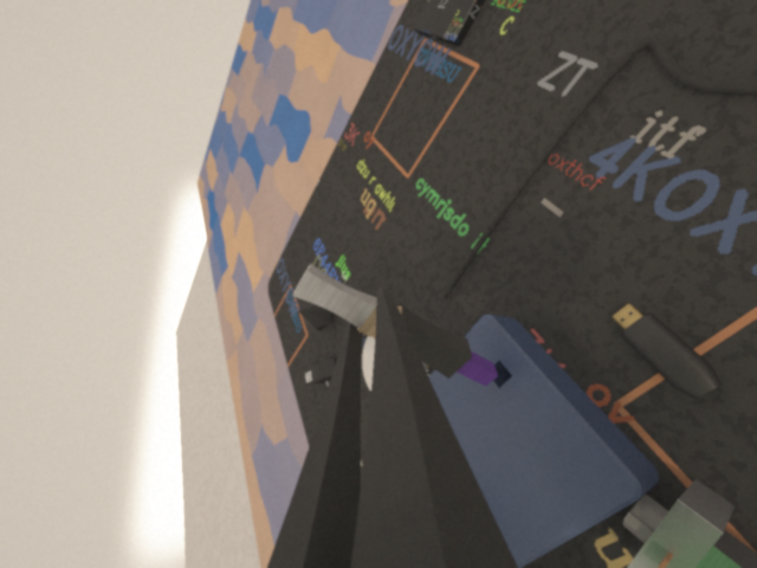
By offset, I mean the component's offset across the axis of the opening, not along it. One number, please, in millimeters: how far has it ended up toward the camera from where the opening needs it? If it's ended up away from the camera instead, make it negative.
-1.3 mm
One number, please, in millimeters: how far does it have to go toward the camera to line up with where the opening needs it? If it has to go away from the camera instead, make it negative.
+1.3 mm
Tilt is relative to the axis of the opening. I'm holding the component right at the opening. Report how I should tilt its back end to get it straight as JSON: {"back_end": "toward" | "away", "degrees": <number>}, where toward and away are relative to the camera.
{"back_end": "toward", "degrees": 16}
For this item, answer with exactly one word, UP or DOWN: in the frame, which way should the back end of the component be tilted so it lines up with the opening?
DOWN
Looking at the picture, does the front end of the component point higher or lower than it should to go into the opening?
lower
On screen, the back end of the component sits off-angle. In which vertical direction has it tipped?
Up
